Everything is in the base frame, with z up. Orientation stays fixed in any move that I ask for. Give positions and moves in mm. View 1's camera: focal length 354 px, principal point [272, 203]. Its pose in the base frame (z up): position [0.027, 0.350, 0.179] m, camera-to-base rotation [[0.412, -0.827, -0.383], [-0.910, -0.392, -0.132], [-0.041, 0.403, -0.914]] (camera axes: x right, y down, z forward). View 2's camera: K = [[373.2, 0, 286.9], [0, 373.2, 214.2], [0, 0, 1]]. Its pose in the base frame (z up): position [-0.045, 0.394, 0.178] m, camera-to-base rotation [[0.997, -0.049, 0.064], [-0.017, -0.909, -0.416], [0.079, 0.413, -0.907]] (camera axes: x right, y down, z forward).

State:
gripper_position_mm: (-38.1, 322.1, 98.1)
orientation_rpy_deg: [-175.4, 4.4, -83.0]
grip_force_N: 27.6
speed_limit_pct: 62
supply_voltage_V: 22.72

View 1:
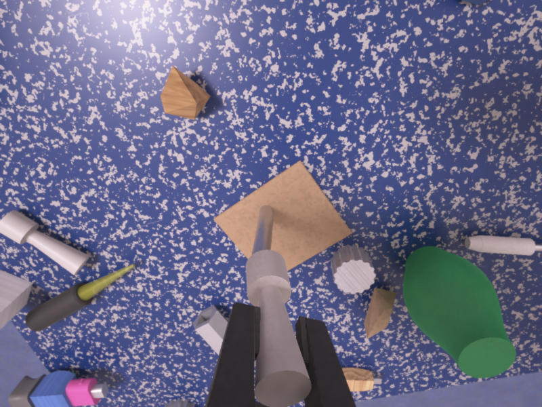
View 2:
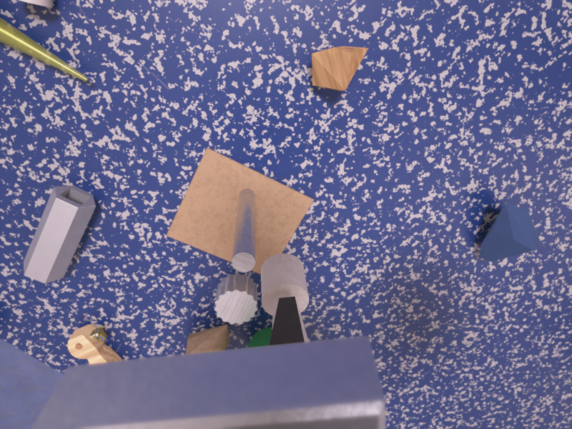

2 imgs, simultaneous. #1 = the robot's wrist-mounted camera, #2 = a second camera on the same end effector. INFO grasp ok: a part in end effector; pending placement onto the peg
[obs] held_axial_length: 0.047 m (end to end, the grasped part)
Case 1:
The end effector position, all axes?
(-38.1, 322.1, 98.1)
